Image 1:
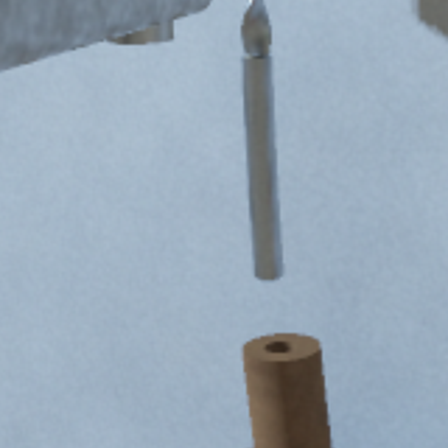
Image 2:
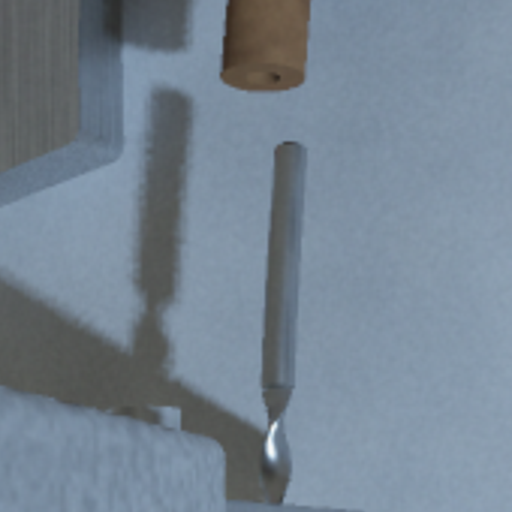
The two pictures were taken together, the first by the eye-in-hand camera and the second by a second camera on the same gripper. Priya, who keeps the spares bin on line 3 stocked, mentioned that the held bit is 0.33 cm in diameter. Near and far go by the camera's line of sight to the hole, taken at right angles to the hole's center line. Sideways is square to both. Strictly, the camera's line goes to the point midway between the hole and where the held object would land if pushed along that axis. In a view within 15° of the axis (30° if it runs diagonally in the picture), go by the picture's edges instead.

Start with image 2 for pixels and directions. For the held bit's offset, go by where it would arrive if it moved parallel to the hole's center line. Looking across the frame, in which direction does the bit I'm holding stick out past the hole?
To the right.
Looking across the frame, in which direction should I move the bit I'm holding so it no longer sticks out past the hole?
To the left.
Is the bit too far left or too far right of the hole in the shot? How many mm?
Right, 3 mm
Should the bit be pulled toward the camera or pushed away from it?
pulled
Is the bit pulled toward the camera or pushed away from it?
pushed
